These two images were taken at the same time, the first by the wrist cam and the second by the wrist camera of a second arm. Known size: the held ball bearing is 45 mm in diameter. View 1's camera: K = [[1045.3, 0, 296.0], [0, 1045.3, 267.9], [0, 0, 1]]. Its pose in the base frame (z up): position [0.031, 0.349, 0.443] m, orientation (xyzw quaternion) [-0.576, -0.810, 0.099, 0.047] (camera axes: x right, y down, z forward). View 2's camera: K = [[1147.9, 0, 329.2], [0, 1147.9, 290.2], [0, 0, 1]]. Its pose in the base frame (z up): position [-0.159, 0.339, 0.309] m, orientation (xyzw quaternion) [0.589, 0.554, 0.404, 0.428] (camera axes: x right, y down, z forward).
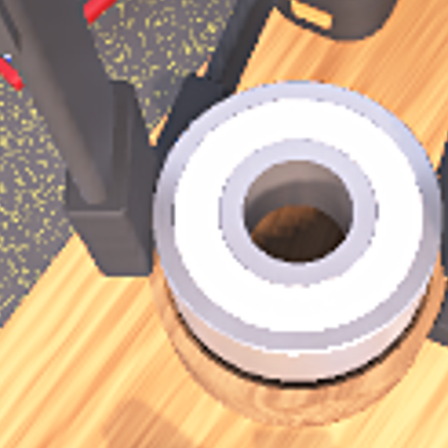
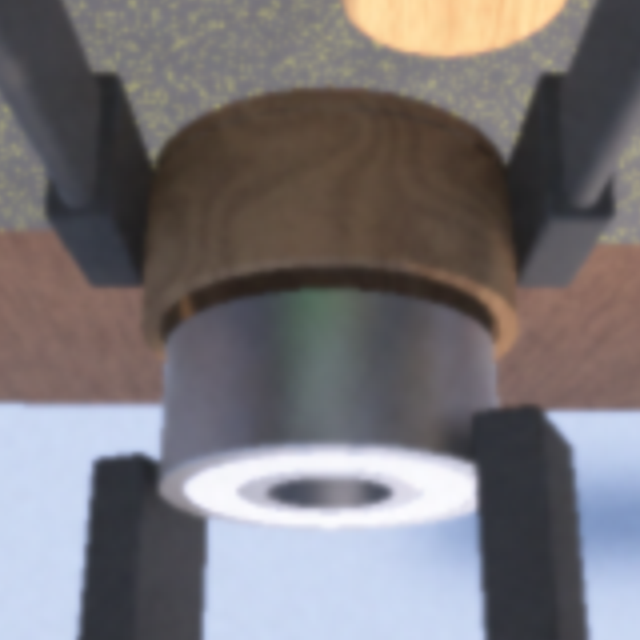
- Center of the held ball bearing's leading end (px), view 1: [297, 251]
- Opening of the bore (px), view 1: [297, 256]
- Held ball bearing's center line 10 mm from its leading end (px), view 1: [297, 231]
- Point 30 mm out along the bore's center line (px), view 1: [298, 190]
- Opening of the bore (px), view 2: [329, 337]
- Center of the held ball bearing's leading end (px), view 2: [329, 355]
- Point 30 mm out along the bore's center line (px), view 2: [329, 554]
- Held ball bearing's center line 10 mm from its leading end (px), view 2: [329, 425]
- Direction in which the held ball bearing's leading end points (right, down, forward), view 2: [0.00, -0.91, 0.40]
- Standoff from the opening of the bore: 3 mm
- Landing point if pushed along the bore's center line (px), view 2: [329, 337]
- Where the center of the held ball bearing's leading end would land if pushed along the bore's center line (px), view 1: [297, 256]
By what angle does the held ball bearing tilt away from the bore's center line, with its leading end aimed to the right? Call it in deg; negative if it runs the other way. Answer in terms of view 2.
0.0
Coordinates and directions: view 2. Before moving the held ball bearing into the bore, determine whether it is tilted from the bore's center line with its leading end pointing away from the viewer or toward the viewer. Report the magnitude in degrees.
0.0°
